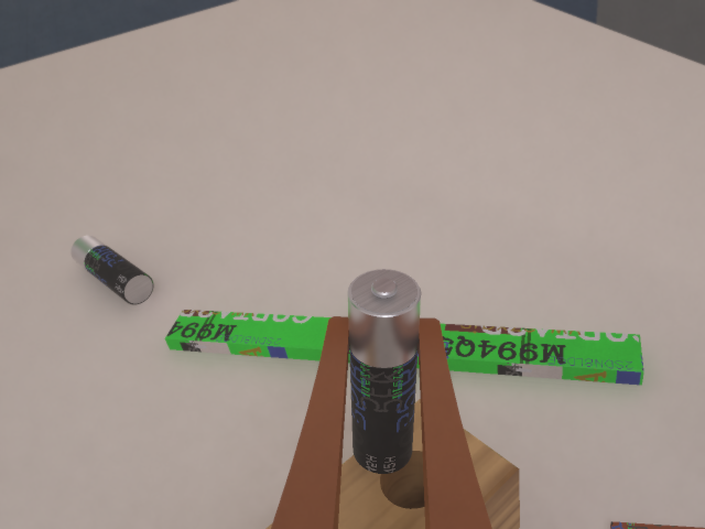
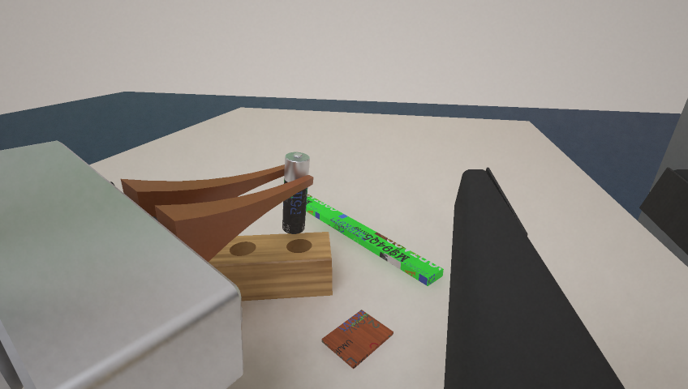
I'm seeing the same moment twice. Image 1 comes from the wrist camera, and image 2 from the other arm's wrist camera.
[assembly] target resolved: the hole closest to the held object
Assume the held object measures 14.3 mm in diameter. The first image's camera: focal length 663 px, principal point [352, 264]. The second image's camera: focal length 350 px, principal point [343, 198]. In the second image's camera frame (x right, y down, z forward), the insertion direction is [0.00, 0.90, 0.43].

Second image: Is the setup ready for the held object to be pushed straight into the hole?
Not yet. Tilt the held object's top 6° left and 6° to the far side, pivoting on its bottom. Move the held object 2.9 mm right and 5.7 mm to the near side. Then slide it straight in.
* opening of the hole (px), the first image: [412, 478]
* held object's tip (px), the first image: [382, 449]
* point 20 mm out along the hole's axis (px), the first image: [403, 427]
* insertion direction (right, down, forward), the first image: [0.16, 0.77, 0.61]
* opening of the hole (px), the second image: [299, 245]
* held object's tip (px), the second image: [293, 228]
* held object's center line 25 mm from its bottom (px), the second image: [295, 194]
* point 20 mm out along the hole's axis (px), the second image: [297, 218]
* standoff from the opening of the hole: 10.1 mm
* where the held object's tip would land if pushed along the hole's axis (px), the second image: [294, 241]
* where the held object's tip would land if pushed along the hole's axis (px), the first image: [388, 473]
